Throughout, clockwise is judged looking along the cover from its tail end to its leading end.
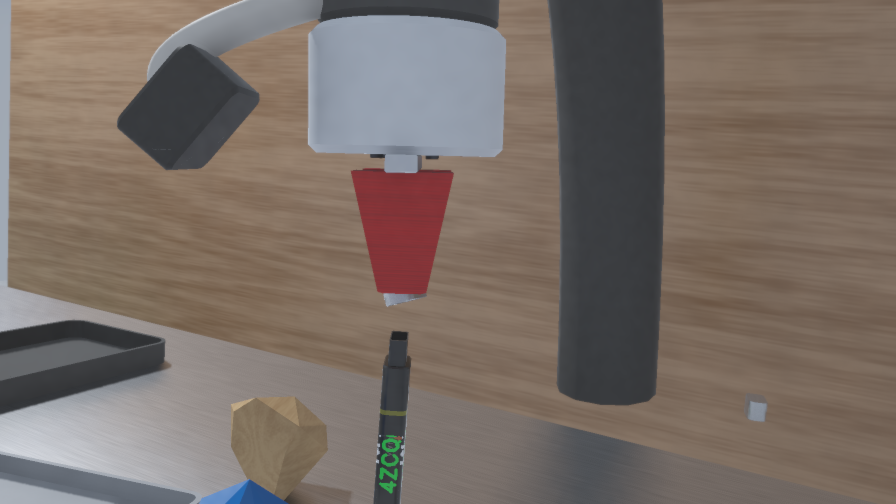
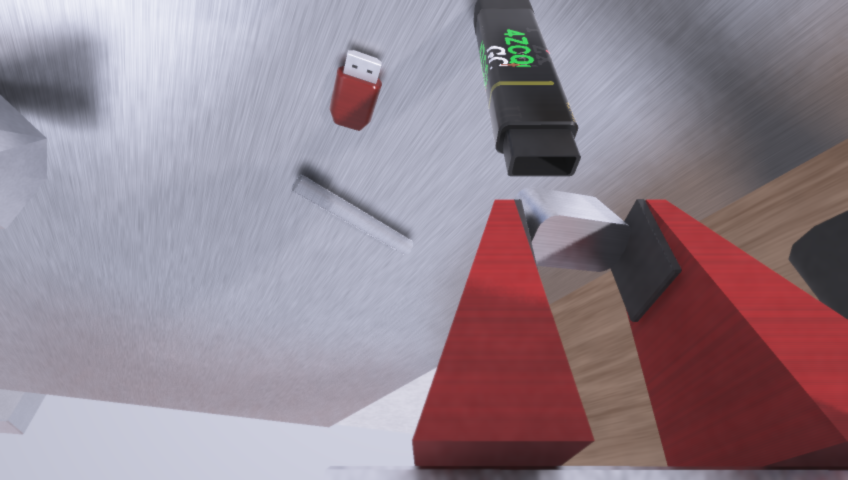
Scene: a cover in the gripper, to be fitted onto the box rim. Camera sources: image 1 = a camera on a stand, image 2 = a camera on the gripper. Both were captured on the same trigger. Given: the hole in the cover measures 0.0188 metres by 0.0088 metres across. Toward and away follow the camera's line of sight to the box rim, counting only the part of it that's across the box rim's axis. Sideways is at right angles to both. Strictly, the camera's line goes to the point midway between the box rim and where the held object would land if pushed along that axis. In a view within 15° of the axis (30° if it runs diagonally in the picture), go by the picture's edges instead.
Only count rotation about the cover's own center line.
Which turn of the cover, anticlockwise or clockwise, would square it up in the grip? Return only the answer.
Anticlockwise
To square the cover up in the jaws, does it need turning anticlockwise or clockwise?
Anticlockwise
